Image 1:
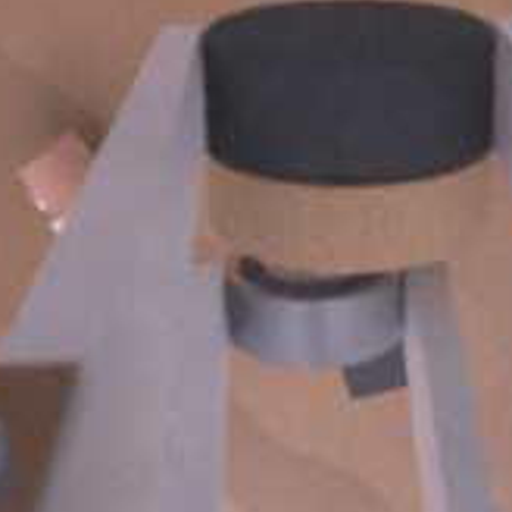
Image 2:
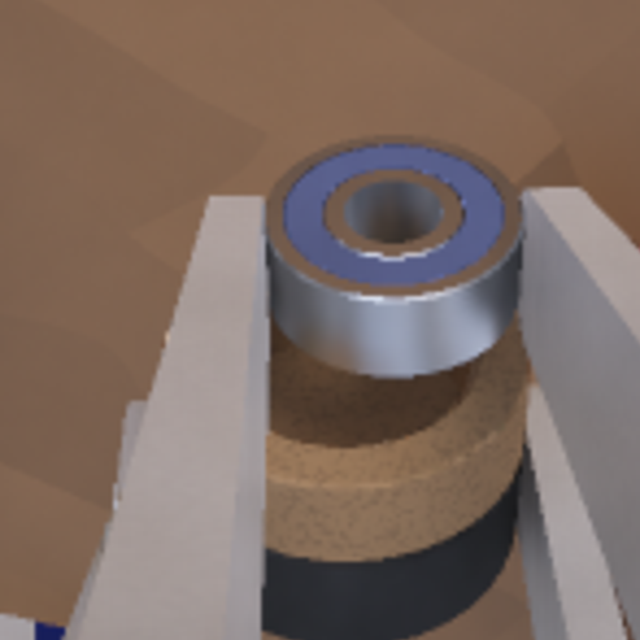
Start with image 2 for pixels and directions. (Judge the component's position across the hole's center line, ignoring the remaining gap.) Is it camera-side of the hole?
No.

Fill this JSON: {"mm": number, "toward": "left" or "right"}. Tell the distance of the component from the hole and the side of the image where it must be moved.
{"mm": 4.8, "toward": "left"}

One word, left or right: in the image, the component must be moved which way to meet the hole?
left

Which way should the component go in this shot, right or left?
It should go left.
